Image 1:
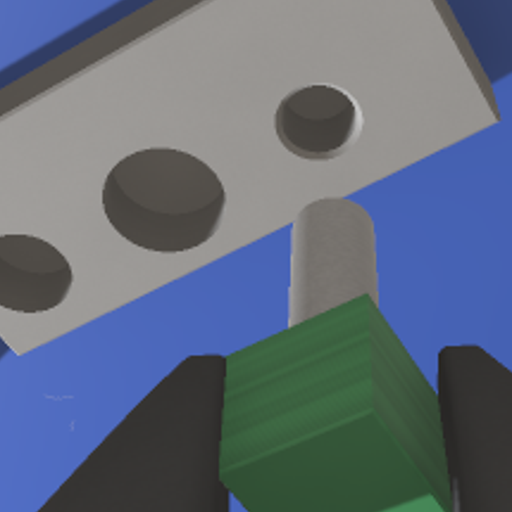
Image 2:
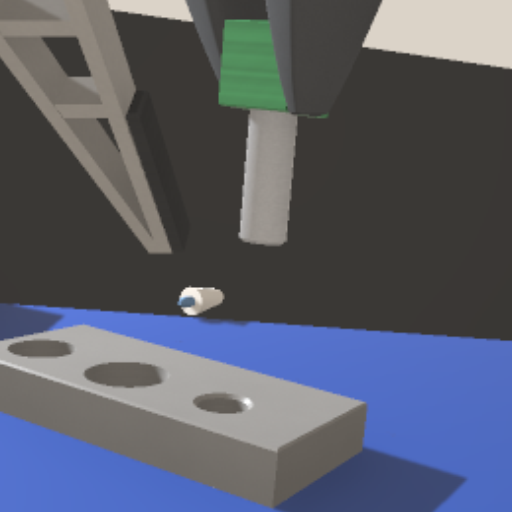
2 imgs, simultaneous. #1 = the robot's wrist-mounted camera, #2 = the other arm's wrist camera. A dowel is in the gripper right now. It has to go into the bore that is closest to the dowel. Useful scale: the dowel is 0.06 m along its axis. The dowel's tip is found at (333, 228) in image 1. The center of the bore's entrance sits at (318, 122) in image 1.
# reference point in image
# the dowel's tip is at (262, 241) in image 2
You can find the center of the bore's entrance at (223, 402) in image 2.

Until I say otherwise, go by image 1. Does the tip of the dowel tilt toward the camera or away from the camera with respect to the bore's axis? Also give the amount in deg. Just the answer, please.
0°
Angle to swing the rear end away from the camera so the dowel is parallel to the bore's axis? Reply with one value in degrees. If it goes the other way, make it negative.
0
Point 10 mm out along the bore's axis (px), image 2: (226, 370)
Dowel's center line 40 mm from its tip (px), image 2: (274, 101)
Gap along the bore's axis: 48.7 mm
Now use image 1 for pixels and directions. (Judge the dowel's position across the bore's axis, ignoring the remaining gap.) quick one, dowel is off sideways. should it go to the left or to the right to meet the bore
to the left
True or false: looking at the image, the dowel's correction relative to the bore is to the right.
False
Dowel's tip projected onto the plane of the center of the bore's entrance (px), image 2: (247, 402)
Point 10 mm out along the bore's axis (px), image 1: (319, 147)
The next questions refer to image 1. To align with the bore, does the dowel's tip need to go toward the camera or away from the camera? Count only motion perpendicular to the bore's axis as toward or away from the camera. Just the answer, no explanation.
Away
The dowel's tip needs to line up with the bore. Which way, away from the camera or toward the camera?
Away
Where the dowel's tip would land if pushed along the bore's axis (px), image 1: (327, 90)
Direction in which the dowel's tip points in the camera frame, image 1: [0.01, -0.61, 0.79]
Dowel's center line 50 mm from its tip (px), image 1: (335, 442)
